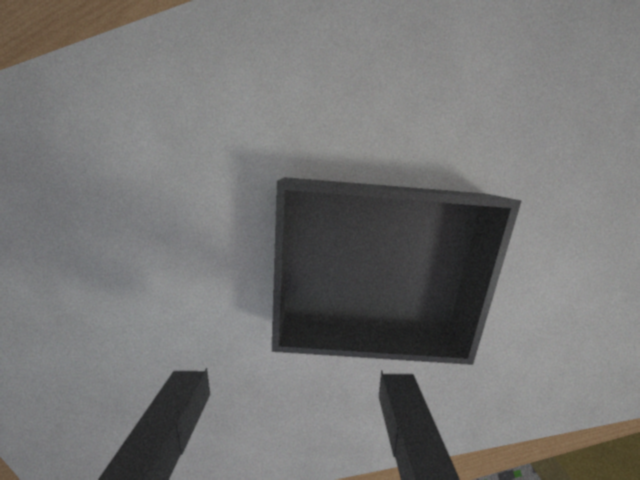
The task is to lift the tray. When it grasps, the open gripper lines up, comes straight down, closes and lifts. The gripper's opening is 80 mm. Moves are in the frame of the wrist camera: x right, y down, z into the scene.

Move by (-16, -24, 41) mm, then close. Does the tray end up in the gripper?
Yes

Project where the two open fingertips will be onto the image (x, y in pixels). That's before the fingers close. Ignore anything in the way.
(211, 307) and (339, 309)

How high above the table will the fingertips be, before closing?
10 mm
